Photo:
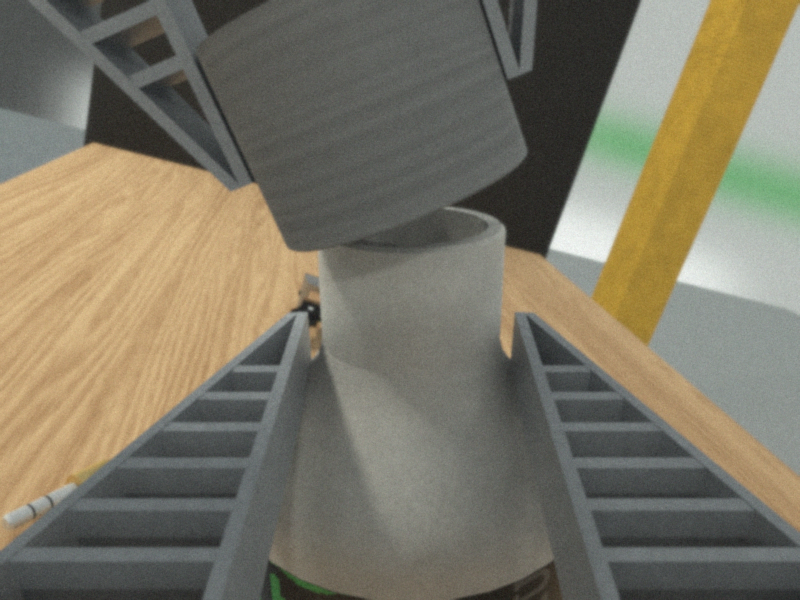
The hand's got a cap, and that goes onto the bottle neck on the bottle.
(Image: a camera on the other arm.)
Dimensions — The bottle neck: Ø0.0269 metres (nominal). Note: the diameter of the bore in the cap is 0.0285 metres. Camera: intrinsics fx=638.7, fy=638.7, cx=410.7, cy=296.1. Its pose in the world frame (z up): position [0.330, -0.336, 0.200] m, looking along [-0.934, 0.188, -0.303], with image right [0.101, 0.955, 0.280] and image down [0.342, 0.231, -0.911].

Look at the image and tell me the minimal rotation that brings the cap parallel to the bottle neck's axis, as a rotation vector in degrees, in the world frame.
[-21, 3, 1]
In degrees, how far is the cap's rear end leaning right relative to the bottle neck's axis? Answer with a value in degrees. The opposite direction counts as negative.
-21
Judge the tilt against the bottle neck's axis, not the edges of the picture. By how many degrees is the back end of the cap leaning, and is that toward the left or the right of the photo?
21°, toward the left.
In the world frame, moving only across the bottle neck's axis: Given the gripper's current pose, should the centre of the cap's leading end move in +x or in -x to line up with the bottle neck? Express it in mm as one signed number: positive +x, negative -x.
-10
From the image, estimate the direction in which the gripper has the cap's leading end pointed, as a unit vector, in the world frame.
[0.05, 0.61, -0.79]
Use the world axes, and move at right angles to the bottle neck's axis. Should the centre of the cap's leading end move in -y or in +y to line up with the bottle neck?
+y
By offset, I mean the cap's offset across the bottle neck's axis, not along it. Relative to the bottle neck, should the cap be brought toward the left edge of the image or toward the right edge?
It should be brought toward the right edge.
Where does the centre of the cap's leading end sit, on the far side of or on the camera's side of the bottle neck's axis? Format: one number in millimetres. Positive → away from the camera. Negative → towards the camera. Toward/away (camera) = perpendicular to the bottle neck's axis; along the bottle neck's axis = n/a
-10
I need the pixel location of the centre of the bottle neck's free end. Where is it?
(411, 223)
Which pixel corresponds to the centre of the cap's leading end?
(405, 197)
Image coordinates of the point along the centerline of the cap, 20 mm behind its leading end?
(341, 37)
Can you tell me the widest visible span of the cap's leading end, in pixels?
258 px
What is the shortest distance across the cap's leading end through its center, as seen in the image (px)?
44 px
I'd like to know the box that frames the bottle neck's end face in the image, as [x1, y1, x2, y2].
[320, 205, 501, 247]
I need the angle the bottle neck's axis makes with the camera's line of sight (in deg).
76 degrees
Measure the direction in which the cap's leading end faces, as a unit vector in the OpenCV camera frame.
[0.36, 0.88, 0.31]
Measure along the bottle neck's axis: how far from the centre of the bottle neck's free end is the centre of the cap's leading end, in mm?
6 mm
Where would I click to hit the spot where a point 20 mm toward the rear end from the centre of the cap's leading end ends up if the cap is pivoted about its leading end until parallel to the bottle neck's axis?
(404, 24)
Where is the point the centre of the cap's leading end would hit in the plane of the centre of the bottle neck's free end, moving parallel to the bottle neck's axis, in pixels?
(405, 242)
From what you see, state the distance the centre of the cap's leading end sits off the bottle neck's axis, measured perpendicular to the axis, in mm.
10 mm
